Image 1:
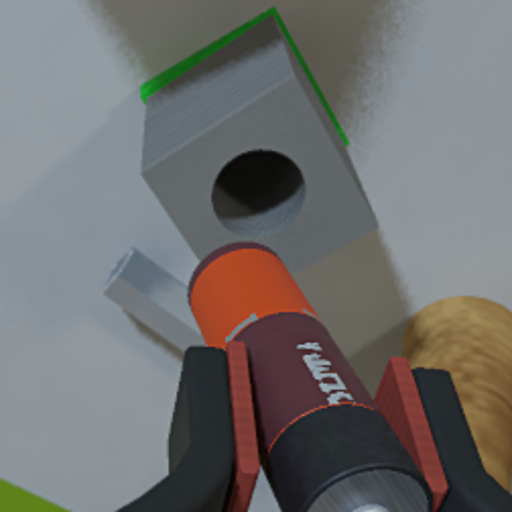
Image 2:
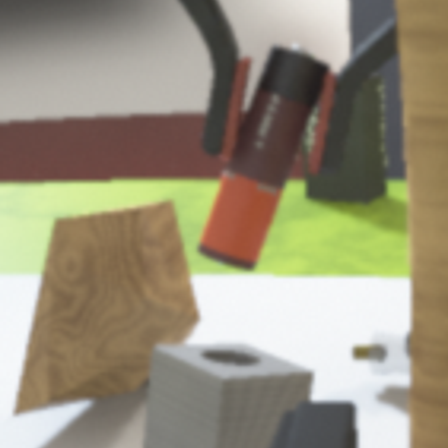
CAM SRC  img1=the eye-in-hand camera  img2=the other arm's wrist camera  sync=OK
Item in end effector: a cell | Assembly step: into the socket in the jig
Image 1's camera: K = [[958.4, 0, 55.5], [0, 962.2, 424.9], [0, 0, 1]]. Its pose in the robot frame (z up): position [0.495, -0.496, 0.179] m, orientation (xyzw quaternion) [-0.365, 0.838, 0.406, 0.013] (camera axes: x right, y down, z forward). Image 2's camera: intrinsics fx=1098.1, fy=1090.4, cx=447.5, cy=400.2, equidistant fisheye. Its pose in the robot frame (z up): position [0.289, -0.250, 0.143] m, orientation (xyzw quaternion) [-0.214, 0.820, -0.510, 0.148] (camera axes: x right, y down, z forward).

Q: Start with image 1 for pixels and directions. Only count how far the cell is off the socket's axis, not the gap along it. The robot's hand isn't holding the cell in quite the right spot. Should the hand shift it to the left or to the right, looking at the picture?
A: It should shift it to the right.

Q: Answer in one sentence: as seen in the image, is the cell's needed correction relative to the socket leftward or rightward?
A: Its needed correction is rightward.

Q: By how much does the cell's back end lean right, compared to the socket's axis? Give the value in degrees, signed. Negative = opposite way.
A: 11

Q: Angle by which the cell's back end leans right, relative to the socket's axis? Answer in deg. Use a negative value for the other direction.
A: 11

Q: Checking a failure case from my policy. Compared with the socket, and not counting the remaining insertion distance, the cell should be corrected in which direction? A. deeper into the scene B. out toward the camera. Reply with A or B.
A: B

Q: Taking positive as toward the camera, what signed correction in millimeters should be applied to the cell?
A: +3 mm

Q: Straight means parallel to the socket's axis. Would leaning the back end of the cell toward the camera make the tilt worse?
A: No

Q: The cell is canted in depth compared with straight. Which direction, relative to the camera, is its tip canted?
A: Toward the camera

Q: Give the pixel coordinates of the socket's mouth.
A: (258, 194)

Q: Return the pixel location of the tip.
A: (236, 286)

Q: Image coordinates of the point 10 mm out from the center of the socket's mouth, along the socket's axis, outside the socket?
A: (262, 220)

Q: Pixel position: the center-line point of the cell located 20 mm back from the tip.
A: (277, 361)

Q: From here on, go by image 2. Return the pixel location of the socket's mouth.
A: (231, 357)

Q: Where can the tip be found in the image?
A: (225, 261)

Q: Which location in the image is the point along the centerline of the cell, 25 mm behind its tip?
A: (262, 158)

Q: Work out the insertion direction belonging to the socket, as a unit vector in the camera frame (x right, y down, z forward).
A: [-0.16, 0.96, 0.24]

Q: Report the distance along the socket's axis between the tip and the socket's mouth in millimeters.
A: 23 mm

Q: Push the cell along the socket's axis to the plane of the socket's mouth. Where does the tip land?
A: (213, 359)

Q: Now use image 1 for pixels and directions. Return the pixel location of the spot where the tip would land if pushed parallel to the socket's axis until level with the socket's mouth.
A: (228, 220)
